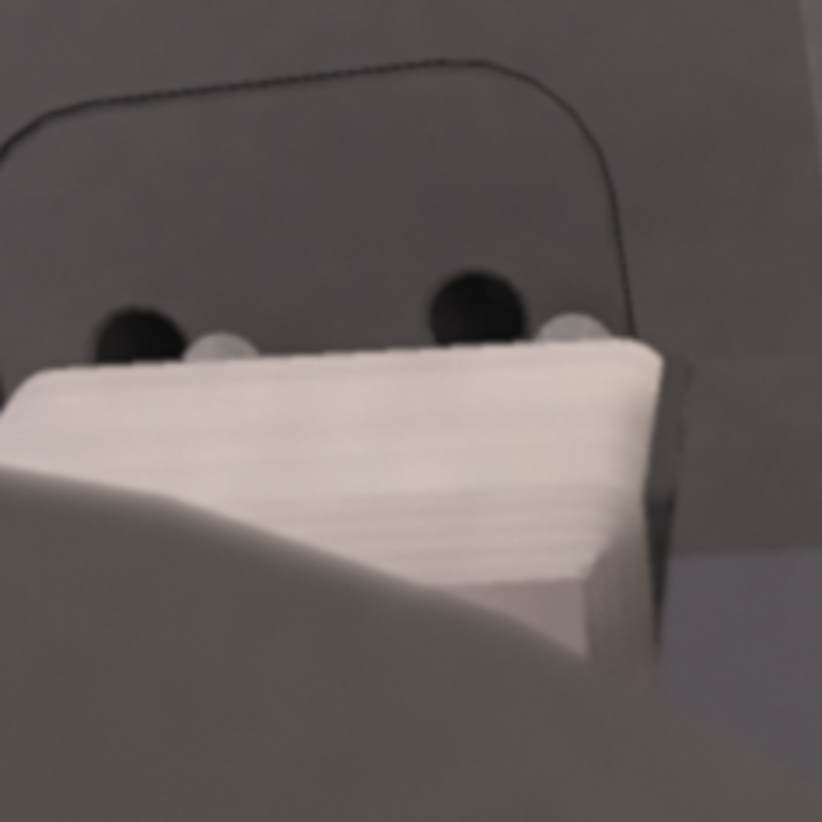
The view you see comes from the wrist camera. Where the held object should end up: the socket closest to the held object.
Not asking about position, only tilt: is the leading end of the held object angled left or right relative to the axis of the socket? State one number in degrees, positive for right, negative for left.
-4
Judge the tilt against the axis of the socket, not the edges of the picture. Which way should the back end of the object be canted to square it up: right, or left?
It should be canted left.
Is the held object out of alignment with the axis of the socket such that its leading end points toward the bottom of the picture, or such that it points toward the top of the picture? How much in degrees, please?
up, 7°
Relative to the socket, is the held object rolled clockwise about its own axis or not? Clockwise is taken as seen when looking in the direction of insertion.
yes
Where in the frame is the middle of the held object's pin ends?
(400, 359)
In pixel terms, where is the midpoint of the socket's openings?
(307, 340)
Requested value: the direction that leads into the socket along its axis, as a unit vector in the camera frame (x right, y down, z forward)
[0.04, -0.24, 0.97]
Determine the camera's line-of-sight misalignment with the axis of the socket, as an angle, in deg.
19°
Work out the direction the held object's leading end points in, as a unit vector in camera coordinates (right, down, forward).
[-0.03, -0.35, 0.94]
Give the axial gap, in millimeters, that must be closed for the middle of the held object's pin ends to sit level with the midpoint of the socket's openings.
3 mm
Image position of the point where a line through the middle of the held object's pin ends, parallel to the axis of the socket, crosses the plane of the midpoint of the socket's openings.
(412, 345)
